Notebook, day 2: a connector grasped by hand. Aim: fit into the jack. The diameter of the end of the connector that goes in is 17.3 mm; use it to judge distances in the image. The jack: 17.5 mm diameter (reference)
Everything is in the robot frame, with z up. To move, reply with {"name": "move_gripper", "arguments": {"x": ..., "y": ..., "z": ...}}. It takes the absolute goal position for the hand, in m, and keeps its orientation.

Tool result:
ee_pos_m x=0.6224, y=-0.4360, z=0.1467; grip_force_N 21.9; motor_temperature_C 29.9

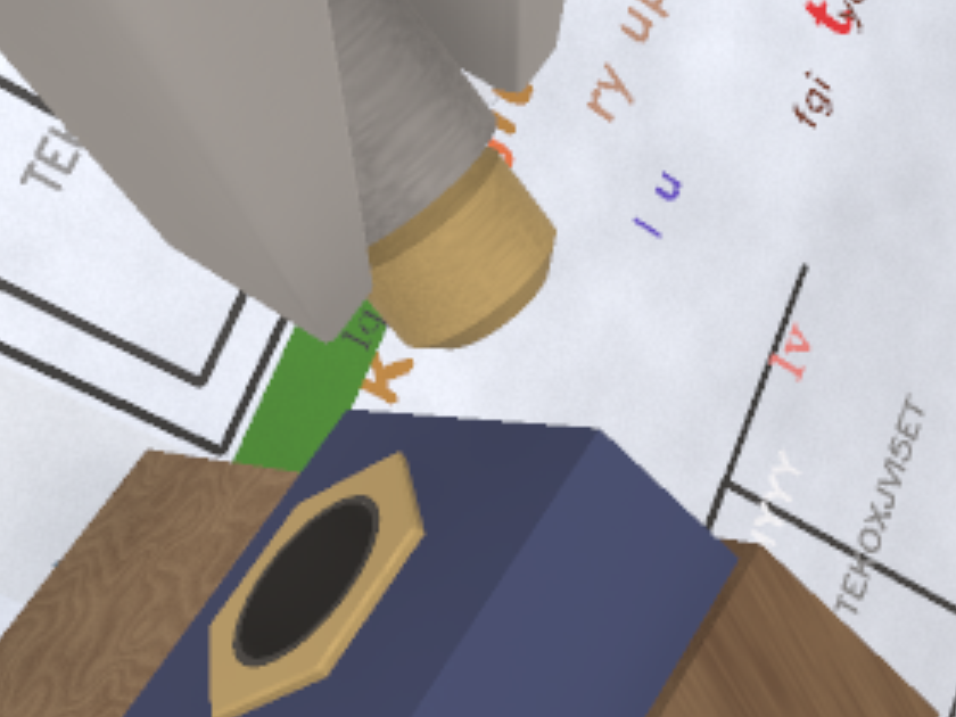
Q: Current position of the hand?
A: x=0.6224, y=-0.4360, z=0.1467
